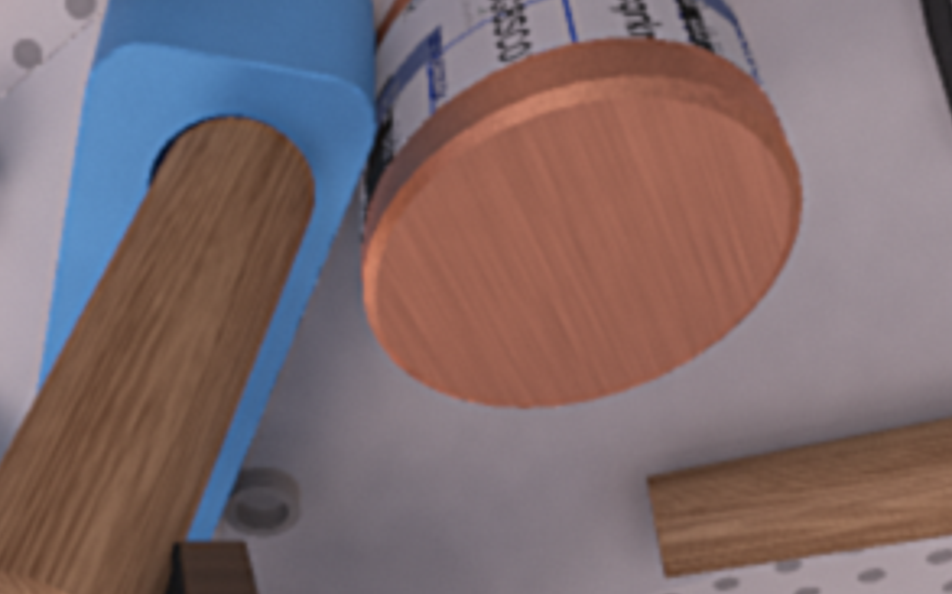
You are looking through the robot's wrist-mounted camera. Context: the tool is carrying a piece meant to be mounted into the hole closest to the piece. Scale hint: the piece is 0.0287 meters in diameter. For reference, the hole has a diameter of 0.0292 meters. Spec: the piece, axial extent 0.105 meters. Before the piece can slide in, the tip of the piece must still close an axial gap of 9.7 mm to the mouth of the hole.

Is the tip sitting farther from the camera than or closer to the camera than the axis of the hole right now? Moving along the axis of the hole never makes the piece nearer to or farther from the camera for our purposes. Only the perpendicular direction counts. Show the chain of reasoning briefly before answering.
Tip at (235, 194), hole at (224, 188)
Gap along the axis ≈ 9.7 mm
Pushed straight in, it lands at (238, 163)
Its miss has a component of 25.0 px closer to the camera
Scale that way ≈ 4.86 px/mm
Offset = 25.0 / 4.86 = 5.1 mm
So: closer
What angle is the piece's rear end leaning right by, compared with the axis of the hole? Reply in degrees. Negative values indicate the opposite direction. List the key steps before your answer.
Tip at (235, 194)
50 mm back along its center line: (153, 371)
If it were straight, that would be at (215, 383)
The difference has a component of 63.6 px left
At about 6.47 px/mm, that's 63.6 / 6.47 = 9.8 mm
Its rear end leans asin(9.8 / 50) = 11° that way, so its tip points right
So: -11
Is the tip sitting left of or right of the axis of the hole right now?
right
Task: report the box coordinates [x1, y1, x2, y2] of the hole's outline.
[148, 115, 303, 253]
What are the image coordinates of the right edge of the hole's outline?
(303, 191)
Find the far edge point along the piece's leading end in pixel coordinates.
(227, 261)
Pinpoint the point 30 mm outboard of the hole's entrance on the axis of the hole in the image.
(213, 288)
